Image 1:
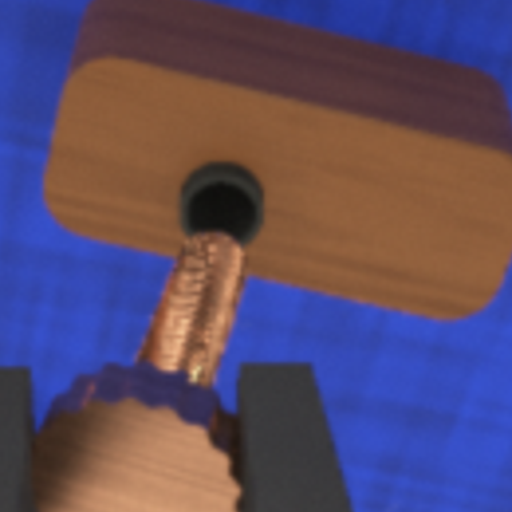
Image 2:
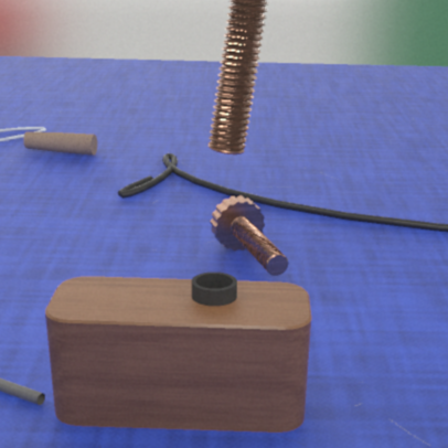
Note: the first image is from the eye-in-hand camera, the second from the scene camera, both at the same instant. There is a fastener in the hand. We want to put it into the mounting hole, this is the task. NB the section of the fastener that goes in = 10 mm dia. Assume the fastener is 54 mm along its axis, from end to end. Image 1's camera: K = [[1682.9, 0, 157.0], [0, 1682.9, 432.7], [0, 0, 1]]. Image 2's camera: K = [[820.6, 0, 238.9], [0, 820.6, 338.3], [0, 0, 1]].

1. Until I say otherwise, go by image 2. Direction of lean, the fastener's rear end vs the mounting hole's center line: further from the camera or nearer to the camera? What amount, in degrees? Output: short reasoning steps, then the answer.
If it were straight, the fastener would be seen about 75° from end-on
It's seen about 76° from end-on
Its rear end leans 76 - 75 = 1° further from the camera, so its tip points nearer to the camera
=> 1° further
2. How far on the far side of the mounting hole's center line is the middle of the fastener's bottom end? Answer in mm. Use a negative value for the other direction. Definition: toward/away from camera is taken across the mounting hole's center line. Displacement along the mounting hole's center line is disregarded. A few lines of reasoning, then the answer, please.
Image 2: tip at (226, 149), mounting hole at (214, 281)
Image 1: tip at (214, 263), mounting hole at (221, 214)
Let g be the gap along the axis, d the offset away from image 2's camera, and s the offset to the right in image 2
s ≈ 2.9 mm
In image 2 it looks 34.4 mm out along the axis: 0.91 g + 0.41 d = 34.4
In image 1 it looks 6.6 mm out along the axis: 0.44 g + 0.89 d - 0.14 s = 6.6
Solving: g = 44.1 mm, d = -13.9 mm
=> -13.9
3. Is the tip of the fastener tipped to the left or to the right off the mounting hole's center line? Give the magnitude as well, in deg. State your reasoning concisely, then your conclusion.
Tip at (226, 149)
30 mm back along its center line: (244, 29)
If it were straight, that would be at (227, 28)
The difference has a component of 16.7 px to the right
At about 4.07 px/mm, that's 16.7 / 4.07 = 4.1 mm
Its rear end leans asin(4.1 / 30) = 8° that way, so its tip points to the left
=> 8° left
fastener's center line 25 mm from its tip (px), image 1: (180, 356)
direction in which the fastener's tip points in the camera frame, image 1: [0.19, -0.54, 0.82]
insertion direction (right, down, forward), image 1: [0.05, -0.55, 0.83]
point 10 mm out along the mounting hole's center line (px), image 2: (214, 250)
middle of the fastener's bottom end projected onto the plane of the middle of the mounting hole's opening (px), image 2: (223, 300)
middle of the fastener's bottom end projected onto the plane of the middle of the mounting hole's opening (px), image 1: (221, 132)
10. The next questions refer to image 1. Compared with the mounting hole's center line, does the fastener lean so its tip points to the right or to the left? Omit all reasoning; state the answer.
right
